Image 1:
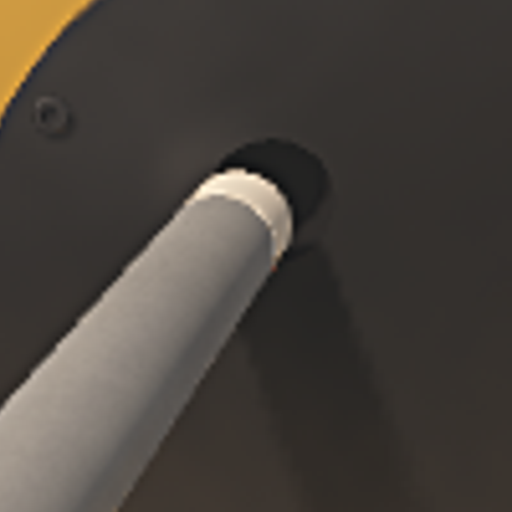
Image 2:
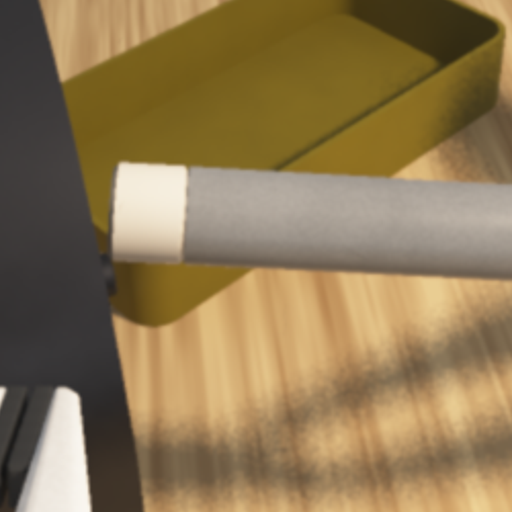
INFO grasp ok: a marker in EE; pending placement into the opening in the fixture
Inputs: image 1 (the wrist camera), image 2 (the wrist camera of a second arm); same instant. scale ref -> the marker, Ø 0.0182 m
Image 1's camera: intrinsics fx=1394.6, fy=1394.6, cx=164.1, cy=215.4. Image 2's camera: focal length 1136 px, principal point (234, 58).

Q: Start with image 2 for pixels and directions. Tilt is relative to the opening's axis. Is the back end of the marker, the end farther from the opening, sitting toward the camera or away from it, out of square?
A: Toward the camera

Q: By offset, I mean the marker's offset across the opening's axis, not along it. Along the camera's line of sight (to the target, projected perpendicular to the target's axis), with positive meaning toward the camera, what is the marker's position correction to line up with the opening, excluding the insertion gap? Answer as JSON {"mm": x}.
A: {"mm": -3.3}

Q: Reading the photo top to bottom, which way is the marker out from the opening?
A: Toward the bottom

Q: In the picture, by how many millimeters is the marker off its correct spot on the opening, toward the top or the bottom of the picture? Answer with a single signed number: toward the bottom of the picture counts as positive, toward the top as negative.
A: +4.8 mm

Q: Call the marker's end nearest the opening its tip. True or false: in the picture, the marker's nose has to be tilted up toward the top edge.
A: False

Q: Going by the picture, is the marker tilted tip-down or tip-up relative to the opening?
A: tip-up
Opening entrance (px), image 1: (270, 202)
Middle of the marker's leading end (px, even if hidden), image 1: (241, 219)
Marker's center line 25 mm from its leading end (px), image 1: (203, 269)
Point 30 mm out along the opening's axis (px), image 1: (284, 242)
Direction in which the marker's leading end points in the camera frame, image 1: [0.29, -0.32, 0.90]
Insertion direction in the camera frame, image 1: [0.00, -0.22, 0.97]
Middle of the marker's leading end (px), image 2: (111, 211)
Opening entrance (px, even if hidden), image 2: (65, 195)
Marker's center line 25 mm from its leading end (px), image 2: (245, 218)
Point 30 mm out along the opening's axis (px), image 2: (218, 161)
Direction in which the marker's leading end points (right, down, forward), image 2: [-1.00, -0.06, -0.04]
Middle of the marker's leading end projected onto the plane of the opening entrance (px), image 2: (72, 220)
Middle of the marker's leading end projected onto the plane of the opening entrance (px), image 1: (239, 210)
